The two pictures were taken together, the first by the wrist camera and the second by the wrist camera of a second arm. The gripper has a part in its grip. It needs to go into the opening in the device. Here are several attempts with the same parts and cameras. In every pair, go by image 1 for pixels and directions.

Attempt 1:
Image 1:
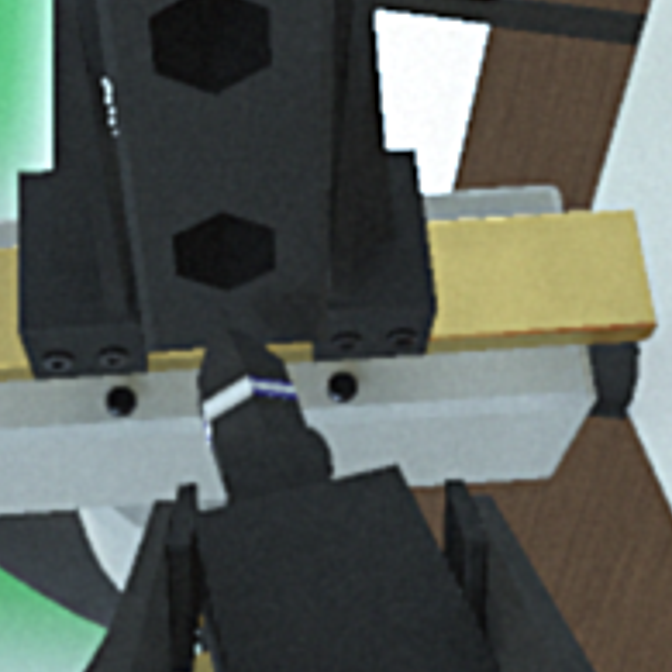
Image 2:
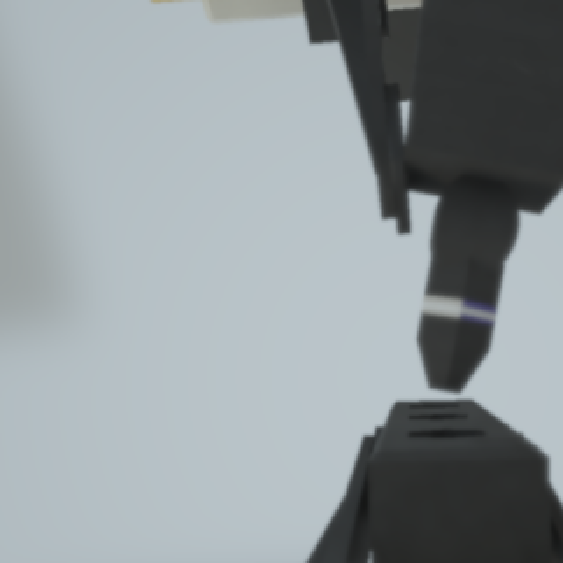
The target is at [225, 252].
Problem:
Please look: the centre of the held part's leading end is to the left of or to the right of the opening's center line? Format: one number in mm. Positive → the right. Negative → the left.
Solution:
-1

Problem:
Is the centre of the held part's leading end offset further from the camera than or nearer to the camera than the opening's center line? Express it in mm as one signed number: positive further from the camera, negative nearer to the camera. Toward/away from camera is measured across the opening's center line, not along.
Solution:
+8

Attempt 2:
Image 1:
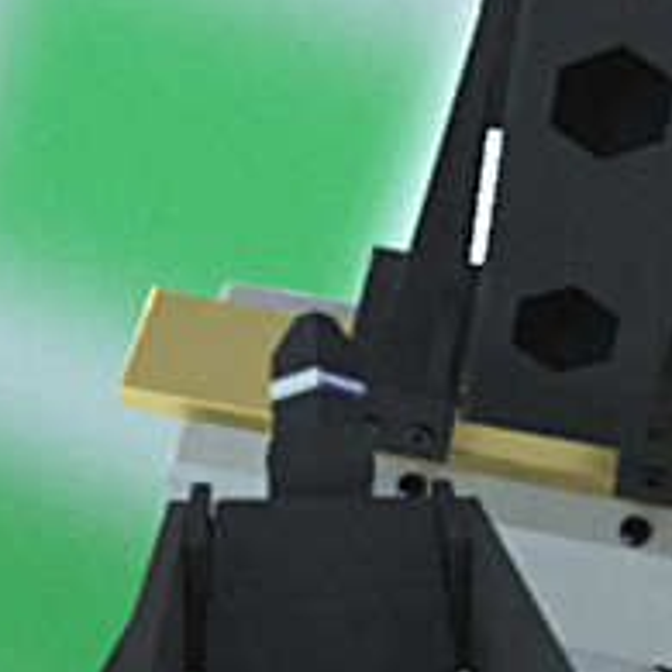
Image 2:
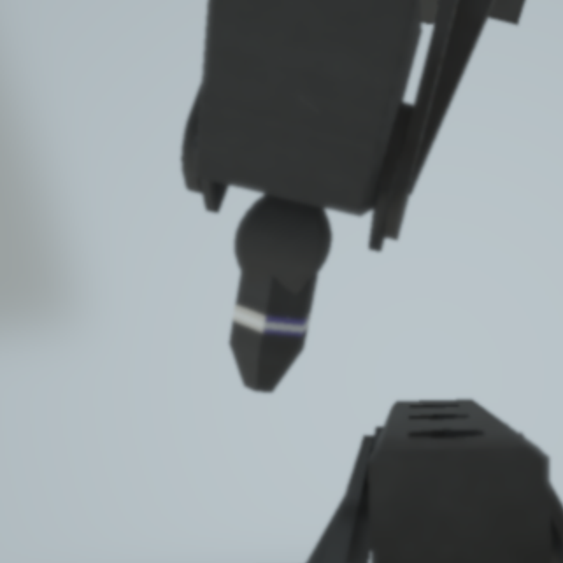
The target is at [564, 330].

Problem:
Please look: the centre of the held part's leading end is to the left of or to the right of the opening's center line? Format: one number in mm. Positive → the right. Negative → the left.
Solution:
-29

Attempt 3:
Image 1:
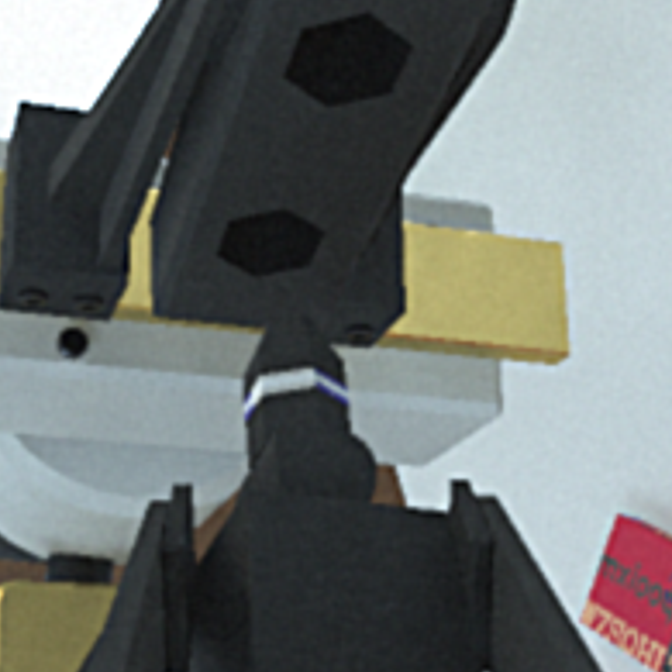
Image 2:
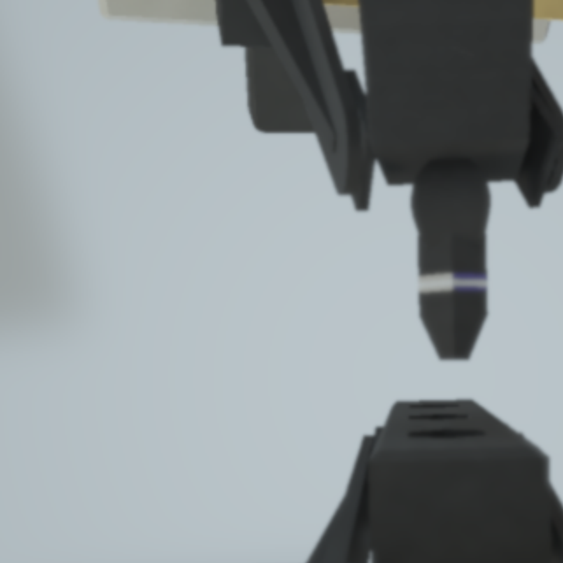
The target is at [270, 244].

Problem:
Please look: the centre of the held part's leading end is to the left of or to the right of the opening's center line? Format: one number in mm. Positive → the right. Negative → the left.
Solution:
+1

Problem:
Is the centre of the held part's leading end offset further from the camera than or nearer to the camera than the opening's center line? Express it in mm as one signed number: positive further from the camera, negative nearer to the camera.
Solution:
0
